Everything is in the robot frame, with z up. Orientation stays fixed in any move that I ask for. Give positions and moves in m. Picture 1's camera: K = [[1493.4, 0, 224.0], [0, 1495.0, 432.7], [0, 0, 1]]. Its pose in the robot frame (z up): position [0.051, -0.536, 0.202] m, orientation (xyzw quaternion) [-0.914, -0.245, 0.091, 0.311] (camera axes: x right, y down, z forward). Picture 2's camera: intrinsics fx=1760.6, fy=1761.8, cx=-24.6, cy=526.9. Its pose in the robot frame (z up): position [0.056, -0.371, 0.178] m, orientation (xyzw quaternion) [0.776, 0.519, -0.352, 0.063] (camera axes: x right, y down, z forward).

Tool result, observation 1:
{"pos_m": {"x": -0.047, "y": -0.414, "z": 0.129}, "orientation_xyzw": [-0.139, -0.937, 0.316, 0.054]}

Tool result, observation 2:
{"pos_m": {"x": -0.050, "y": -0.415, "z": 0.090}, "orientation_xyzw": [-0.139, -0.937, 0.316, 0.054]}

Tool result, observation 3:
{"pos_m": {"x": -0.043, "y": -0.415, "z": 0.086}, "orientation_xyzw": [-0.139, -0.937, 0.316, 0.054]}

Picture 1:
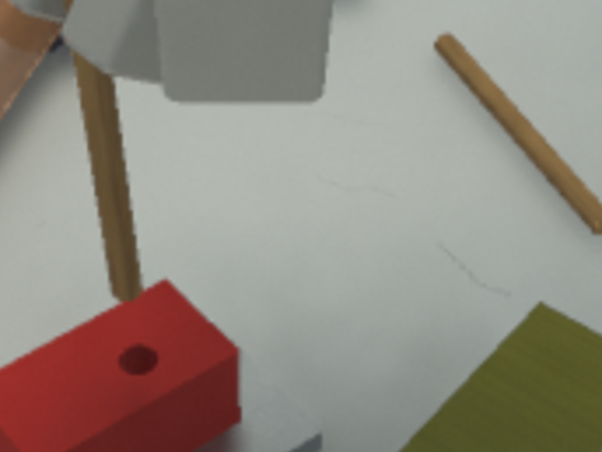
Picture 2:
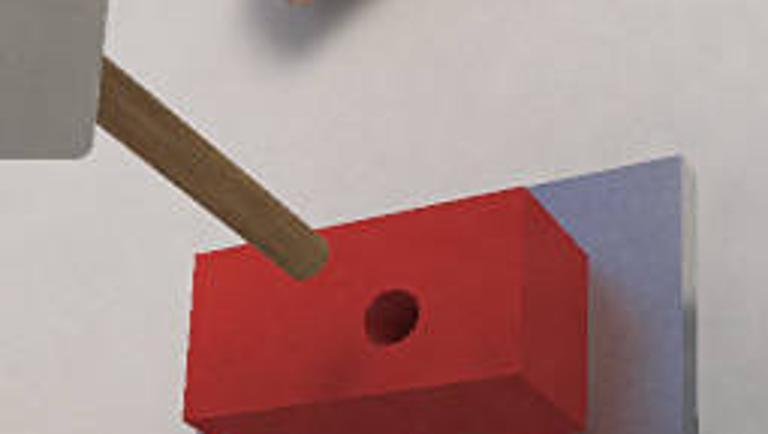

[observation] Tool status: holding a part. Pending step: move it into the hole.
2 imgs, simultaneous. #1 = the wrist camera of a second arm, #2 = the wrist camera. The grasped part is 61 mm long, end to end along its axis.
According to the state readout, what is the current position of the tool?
{"x": -0.043, "y": -0.415, "z": 0.086}

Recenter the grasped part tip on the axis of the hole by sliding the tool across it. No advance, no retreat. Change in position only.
{"x": 0.000, "y": 0.001, "z": 0.000}

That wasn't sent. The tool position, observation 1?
{"x": -0.047, "y": -0.414, "z": 0.129}
